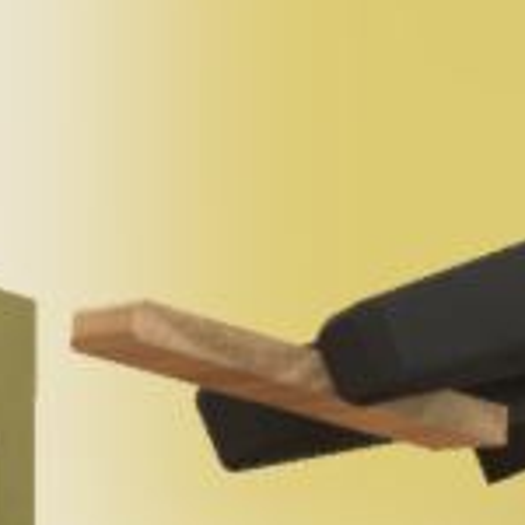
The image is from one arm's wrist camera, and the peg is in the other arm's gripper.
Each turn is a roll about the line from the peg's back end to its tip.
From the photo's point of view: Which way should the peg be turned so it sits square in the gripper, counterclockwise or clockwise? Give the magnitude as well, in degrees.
counterclockwise, 17.1 degrees
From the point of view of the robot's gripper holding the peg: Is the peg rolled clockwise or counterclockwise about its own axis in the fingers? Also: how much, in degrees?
counterclockwise, 17.1 degrees
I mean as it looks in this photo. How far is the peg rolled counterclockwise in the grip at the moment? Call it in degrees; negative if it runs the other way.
-17.1
